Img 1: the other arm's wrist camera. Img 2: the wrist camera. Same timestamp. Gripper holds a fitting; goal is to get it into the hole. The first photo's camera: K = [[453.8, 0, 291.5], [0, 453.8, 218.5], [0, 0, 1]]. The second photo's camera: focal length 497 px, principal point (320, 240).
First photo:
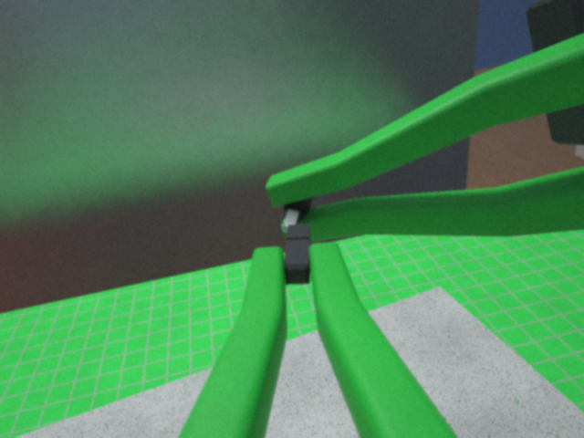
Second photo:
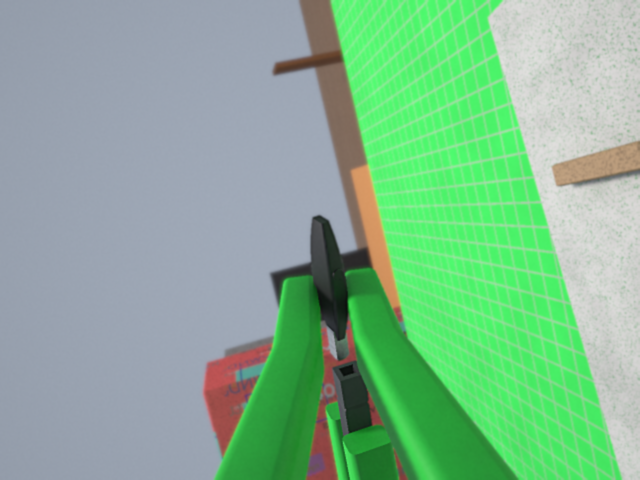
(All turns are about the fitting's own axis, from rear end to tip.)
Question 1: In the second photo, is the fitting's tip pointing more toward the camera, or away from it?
away
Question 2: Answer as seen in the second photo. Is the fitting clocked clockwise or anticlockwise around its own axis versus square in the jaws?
anticlockwise
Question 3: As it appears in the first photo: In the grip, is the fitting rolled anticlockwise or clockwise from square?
clockwise
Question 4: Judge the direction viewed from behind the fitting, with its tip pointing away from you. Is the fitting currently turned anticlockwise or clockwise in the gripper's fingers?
anticlockwise
